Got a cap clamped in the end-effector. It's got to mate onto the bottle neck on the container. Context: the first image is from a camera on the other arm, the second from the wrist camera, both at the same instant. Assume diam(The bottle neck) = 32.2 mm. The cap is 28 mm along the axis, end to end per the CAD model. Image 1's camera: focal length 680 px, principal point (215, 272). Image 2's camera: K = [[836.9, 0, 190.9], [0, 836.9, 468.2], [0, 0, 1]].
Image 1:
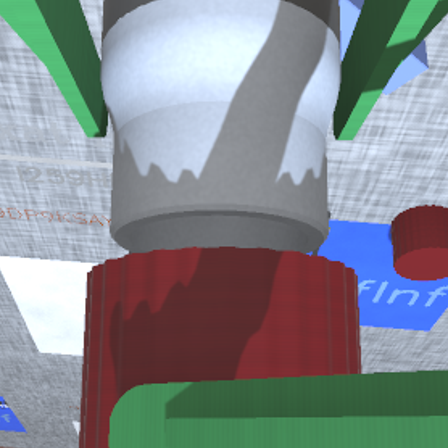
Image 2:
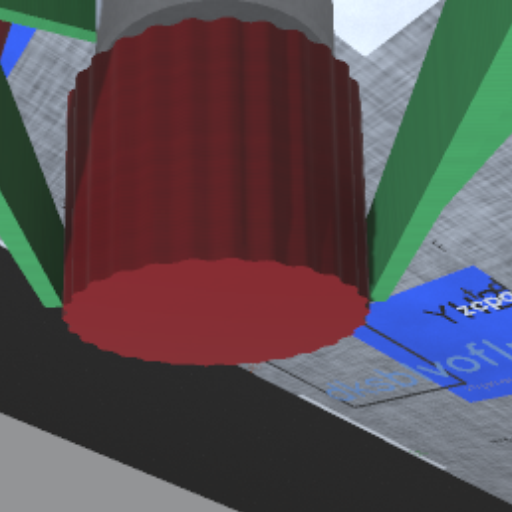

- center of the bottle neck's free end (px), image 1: (219, 241)
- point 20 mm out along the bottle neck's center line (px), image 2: (216, 219)
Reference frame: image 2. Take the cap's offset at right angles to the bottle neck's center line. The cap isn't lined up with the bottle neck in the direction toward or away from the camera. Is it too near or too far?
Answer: Too near
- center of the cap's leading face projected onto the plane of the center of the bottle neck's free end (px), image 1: (222, 240)
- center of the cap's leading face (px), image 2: (213, 118)
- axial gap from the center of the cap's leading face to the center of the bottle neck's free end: 6 mm
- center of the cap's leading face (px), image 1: (221, 280)
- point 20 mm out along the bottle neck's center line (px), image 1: (217, 377)
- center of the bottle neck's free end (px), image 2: (214, 81)
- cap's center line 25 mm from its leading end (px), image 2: (215, 296)
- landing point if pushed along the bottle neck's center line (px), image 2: (212, 77)
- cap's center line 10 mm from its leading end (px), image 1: (221, 349)
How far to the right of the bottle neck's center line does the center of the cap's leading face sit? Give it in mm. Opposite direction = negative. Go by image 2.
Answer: 0
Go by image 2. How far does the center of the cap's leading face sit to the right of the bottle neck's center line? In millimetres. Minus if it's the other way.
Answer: 0
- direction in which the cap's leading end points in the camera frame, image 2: [-0.01, -0.99, 0.17]
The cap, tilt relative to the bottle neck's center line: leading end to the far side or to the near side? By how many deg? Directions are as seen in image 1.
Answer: 0 degrees
